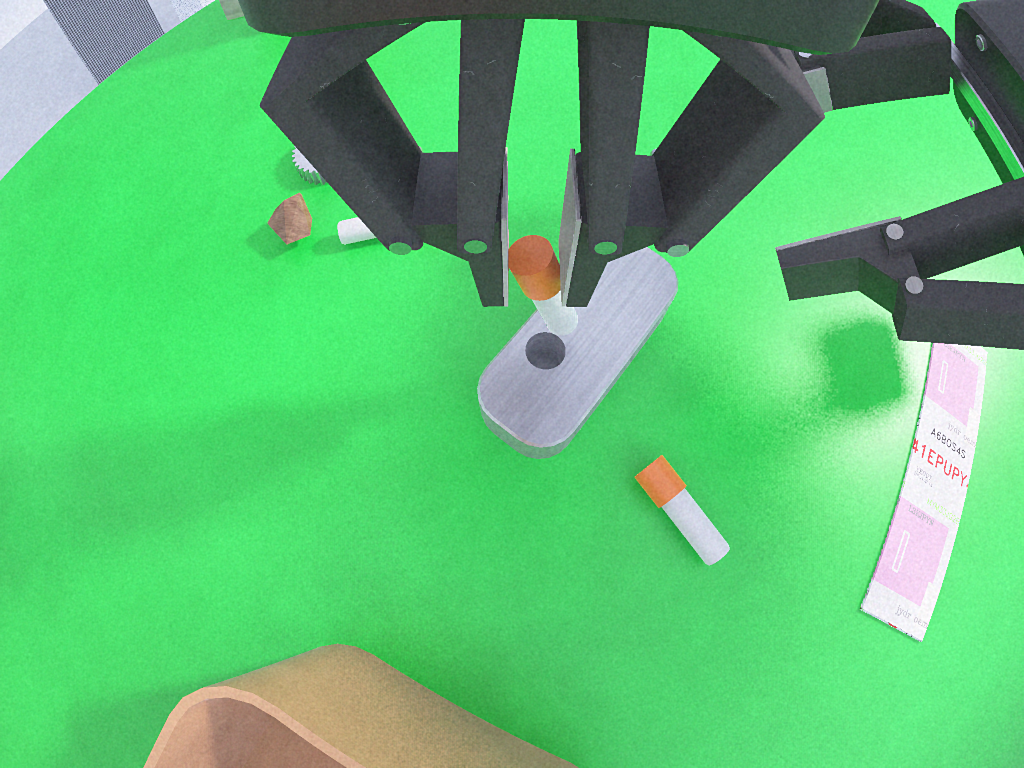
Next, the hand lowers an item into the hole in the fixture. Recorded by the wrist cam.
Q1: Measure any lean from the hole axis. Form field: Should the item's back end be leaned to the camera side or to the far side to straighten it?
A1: The back end should be leaned 3° to the far side.
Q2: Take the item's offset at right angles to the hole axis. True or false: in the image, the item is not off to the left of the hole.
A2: True
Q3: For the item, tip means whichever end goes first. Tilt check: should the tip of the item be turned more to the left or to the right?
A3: left
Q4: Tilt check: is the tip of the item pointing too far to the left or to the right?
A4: right
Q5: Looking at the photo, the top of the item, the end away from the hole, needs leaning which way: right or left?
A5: right
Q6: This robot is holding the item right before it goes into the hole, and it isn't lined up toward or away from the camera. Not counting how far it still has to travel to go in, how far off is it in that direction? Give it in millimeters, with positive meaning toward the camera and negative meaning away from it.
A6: -6.2 mm
